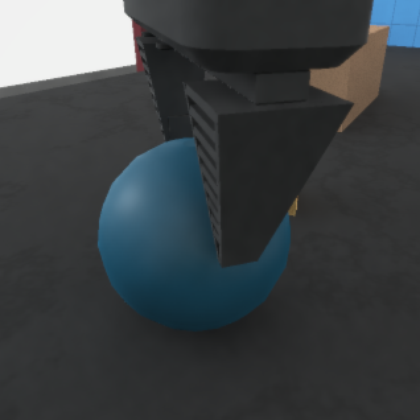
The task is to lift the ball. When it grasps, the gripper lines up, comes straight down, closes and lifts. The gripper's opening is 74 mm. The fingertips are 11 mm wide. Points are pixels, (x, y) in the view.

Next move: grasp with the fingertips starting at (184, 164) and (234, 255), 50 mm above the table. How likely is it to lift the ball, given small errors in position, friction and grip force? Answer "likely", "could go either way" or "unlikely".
could go either way
